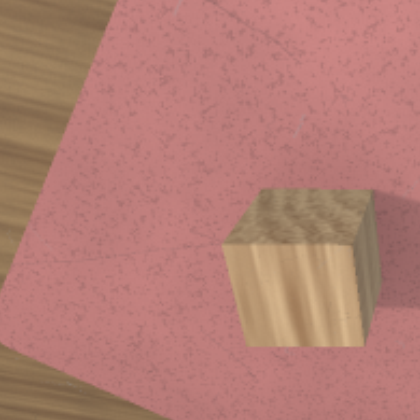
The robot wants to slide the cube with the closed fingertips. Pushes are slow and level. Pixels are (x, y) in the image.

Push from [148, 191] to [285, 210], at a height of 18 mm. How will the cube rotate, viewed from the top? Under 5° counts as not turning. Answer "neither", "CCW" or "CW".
CW
